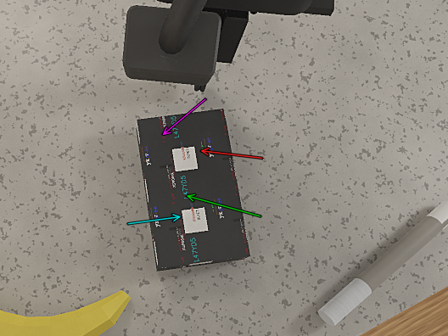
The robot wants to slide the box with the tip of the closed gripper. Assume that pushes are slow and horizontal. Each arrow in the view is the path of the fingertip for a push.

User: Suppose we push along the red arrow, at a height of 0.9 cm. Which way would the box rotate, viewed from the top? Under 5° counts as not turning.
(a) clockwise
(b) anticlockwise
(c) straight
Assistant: b
